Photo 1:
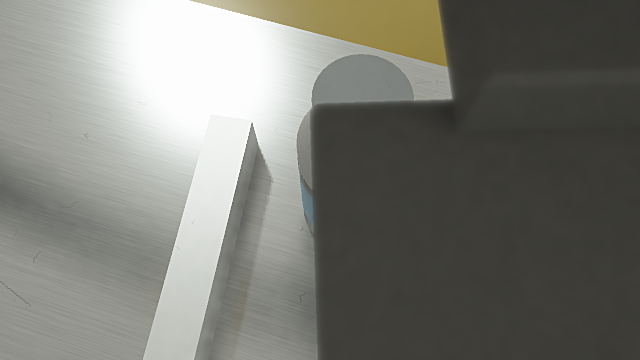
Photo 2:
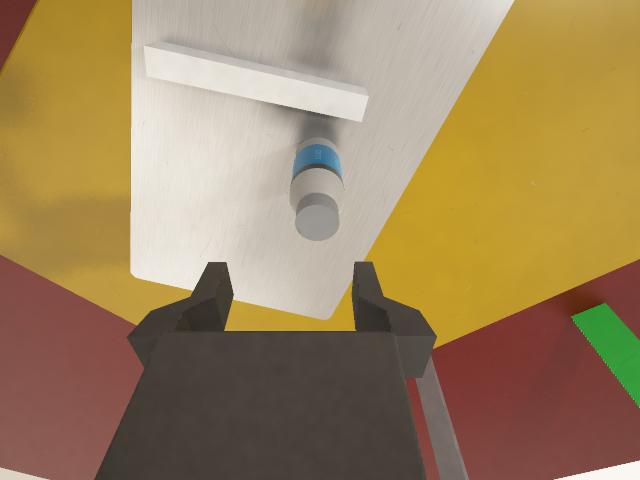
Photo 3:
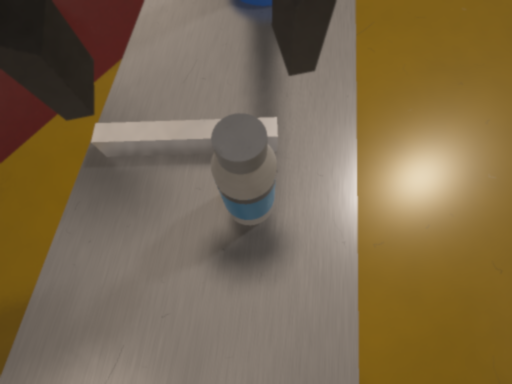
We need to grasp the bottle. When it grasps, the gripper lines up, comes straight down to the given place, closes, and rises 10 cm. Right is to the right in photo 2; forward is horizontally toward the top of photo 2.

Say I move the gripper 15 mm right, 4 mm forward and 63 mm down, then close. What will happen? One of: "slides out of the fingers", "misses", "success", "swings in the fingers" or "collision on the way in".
success
